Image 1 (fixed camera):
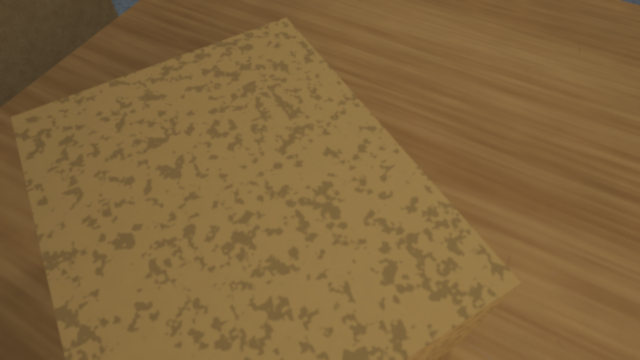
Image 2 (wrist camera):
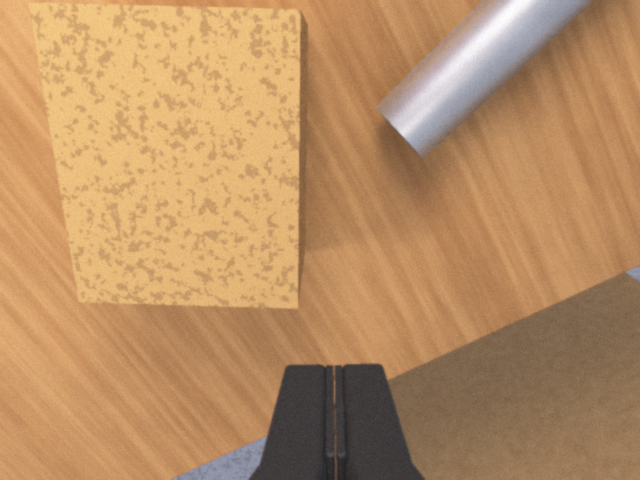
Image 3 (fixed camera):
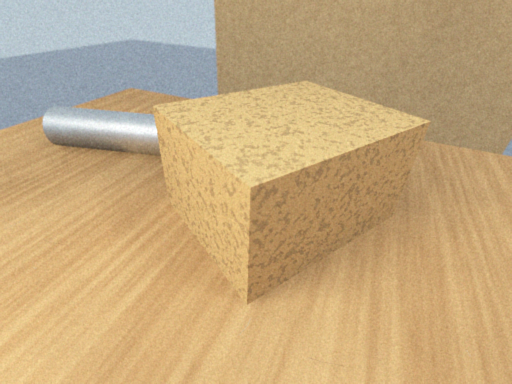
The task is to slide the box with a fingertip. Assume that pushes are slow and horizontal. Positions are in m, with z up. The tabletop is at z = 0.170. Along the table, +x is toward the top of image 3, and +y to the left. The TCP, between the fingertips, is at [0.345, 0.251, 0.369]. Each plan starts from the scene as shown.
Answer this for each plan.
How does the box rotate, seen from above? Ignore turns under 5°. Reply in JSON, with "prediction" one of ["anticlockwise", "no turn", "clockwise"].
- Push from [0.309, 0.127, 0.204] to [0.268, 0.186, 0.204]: {"prediction": "clockwise"}
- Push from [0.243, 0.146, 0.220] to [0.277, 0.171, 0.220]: {"prediction": "anticlockwise"}
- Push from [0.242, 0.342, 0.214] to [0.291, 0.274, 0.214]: {"prediction": "clockwise"}
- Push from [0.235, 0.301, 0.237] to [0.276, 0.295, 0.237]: {"prediction": "clockwise"}
